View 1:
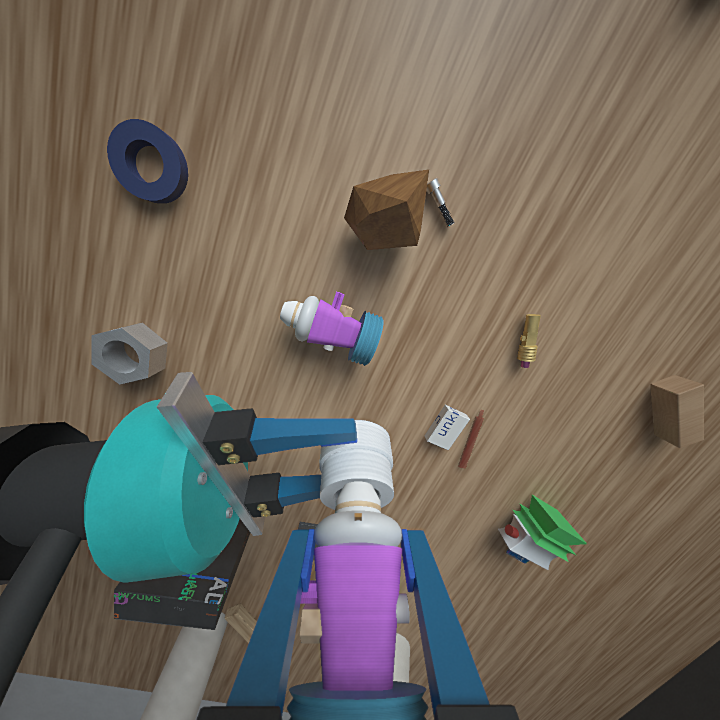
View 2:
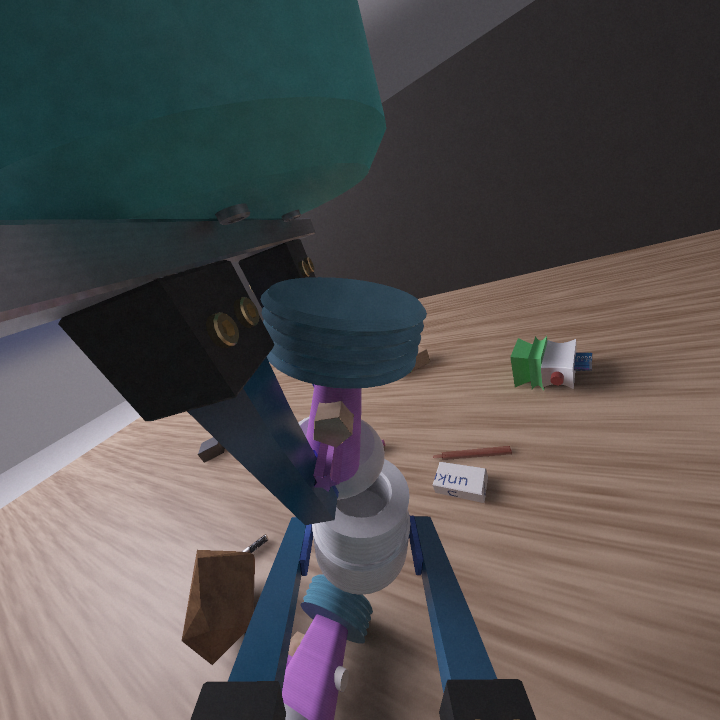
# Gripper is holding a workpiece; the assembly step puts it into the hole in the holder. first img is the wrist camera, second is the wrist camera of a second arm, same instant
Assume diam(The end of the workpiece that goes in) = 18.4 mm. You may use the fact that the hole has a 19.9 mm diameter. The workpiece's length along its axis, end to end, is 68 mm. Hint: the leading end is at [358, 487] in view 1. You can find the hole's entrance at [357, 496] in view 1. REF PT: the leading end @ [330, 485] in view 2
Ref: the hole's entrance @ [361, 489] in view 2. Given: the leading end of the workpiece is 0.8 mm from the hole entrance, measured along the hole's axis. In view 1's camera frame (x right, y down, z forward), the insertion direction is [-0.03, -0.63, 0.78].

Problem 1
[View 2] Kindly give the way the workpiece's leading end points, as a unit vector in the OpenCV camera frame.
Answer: [-0.10, 0.88, 0.47]

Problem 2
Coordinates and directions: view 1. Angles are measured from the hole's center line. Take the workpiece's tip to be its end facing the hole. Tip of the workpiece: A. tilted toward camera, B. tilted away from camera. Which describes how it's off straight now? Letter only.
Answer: A

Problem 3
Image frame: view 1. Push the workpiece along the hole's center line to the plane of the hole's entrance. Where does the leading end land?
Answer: [358, 485]

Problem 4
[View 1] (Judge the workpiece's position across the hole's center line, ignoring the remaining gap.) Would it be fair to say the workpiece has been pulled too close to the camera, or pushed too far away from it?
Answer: pulled

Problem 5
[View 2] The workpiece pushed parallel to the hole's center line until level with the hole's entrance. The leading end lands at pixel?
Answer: [330, 487]

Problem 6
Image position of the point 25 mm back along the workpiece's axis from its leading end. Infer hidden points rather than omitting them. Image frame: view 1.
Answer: [357, 559]

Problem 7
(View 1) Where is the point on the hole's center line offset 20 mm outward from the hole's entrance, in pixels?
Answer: [358, 548]

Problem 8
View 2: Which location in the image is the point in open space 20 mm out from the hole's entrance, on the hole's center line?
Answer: [361, 446]
